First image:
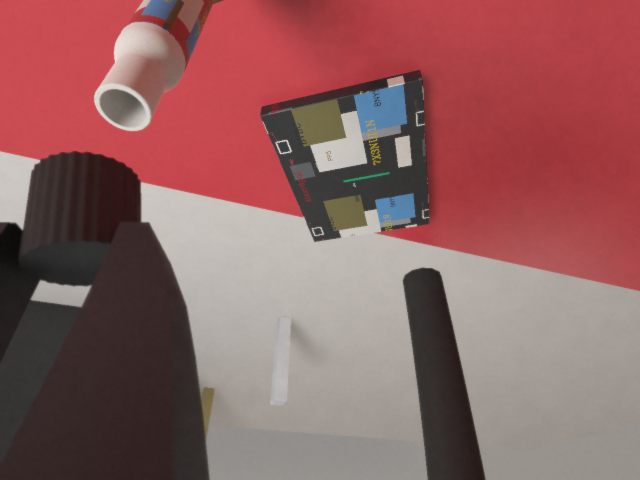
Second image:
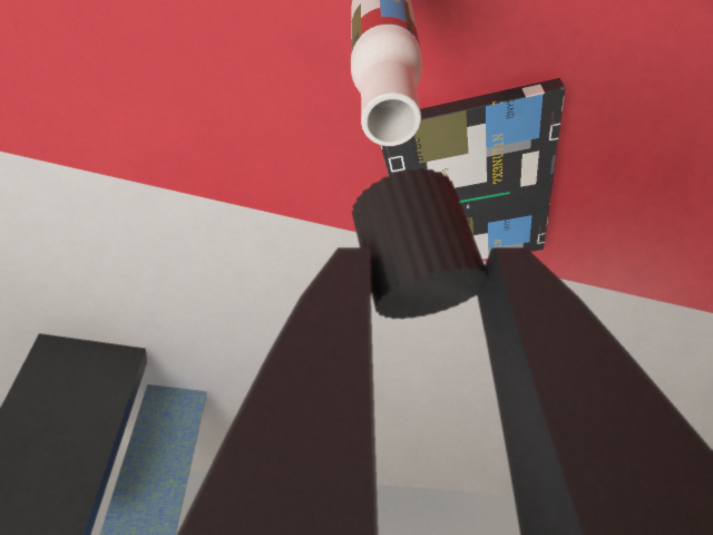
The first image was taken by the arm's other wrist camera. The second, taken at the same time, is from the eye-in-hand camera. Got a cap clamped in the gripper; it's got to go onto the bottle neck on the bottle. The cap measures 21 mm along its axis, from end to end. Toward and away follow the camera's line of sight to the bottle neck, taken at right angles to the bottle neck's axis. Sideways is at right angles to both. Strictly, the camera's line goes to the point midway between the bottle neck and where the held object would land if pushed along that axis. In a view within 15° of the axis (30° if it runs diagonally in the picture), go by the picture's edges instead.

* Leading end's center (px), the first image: [89, 182]
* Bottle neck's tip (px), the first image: [123, 109]
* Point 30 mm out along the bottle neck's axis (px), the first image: [80, 187]
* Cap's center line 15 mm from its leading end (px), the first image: [85, 241]
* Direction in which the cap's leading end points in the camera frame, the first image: [-0.21, -0.88, 0.44]
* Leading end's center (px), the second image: [402, 203]
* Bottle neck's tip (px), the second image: [391, 121]
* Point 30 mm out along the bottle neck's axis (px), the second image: [398, 208]
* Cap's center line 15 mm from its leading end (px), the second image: [423, 268]
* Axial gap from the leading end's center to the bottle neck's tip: 0.028 m
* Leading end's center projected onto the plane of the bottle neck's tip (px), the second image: [395, 123]
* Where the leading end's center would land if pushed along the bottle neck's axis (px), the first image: [127, 111]

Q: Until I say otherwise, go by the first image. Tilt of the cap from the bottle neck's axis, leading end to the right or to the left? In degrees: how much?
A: 17° left

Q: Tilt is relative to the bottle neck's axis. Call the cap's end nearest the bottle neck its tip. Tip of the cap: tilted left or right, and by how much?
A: Left by 17°

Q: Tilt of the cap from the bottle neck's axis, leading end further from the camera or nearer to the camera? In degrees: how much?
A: 1° nearer
